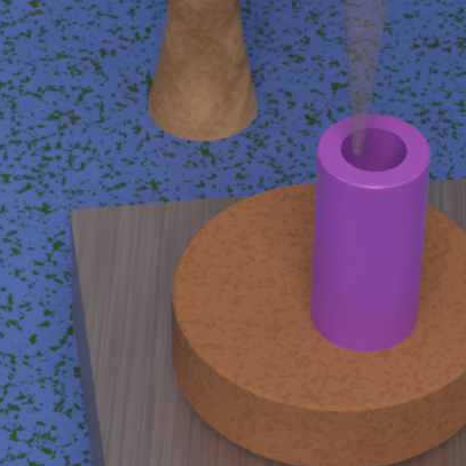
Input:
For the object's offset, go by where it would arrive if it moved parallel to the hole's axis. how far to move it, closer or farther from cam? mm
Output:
farther, 3.8 mm
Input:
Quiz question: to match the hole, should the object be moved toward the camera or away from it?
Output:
Away from it
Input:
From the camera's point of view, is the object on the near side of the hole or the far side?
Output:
The near side.
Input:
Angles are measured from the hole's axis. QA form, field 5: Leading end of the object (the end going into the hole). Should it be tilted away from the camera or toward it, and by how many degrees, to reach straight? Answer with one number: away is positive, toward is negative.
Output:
2°
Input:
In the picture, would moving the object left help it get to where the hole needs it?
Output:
No
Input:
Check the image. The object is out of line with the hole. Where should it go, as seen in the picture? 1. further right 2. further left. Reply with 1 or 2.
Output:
1
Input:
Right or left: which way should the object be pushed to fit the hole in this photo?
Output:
It should be pushed to the right.
